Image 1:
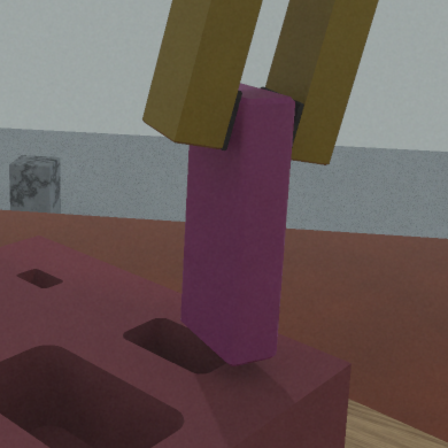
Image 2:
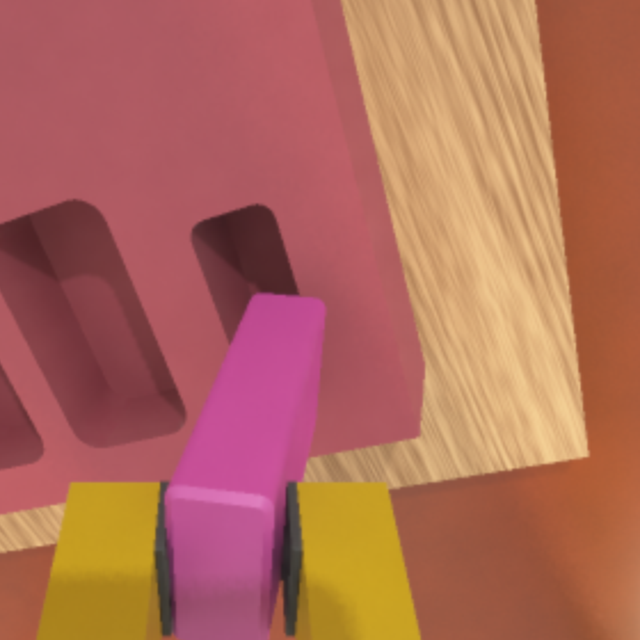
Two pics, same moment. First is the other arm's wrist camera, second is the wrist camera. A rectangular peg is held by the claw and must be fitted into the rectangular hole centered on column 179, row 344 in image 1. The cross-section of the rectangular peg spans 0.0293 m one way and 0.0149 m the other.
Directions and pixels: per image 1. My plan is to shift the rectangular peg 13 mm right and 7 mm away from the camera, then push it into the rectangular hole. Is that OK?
No. That move goes the wrong way. Twist the rectangular peg 21° counterclockwise, as seen from its tail end. Shift the rectangular peg 13 mm left and 7 mm away from the camera. Then guide it straight in.
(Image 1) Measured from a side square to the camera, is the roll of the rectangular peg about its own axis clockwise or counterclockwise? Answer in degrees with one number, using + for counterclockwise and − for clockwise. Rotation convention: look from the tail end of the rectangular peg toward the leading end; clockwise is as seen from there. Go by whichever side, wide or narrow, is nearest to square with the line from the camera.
+32
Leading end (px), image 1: (226, 339)
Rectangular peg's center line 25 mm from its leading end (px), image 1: (231, 252)
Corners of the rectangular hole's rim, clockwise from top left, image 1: (117, 335), (160, 315), (244, 352), (202, 377)
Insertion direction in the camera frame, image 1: [-0.03, 0.97, 0.22]
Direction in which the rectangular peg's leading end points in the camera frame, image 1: [-0.05, 0.98, 0.20]
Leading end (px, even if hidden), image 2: (284, 362)
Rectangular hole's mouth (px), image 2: (253, 291)
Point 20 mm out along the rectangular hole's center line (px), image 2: (232, 334)
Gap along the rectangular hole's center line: 5 mm
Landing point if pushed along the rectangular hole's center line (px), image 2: (289, 351)
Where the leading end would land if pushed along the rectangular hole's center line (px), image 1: (225, 357)
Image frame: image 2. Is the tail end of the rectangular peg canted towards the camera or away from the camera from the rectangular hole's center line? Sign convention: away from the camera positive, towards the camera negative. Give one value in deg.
-1
